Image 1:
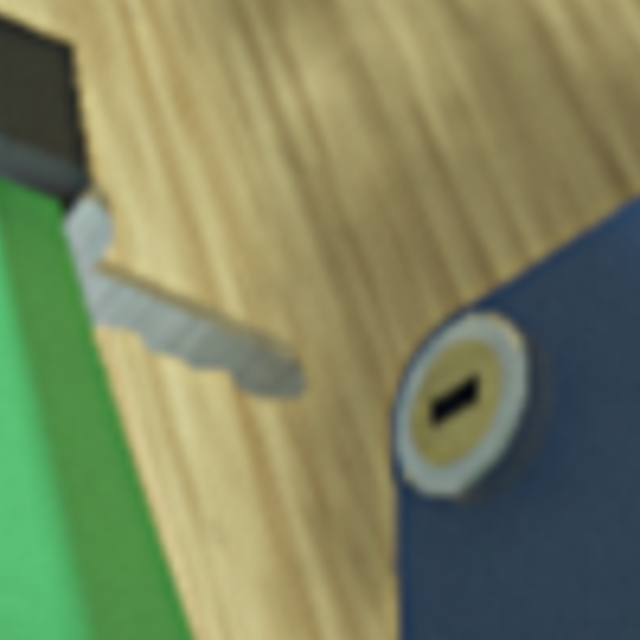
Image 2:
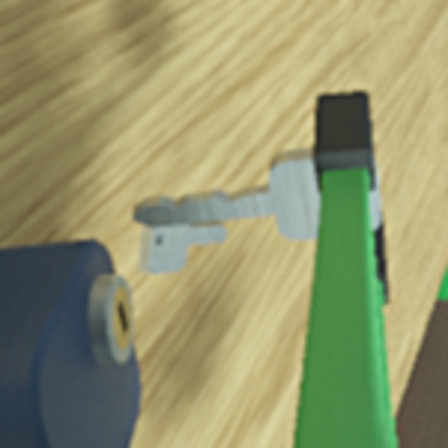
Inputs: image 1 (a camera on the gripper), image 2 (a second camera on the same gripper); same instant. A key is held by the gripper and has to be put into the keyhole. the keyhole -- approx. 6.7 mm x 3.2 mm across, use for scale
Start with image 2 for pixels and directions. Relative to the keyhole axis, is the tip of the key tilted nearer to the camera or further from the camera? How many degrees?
0°
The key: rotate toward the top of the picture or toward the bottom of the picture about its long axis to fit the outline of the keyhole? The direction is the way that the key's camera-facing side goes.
Up
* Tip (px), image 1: [299, 383]
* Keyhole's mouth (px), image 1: [455, 401]
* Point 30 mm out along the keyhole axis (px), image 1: [182, 275]
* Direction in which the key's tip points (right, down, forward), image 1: [0.86, 0.42, 0.30]
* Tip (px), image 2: [134, 213]
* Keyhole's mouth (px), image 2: [122, 317]
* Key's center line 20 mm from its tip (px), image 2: [235, 202]
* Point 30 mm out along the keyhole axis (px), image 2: [276, 300]
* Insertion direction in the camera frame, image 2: [-0.99, 0.10, -0.05]
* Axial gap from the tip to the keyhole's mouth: 4 mm
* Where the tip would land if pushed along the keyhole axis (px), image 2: [114, 215]
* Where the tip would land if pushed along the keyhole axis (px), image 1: [330, 397]
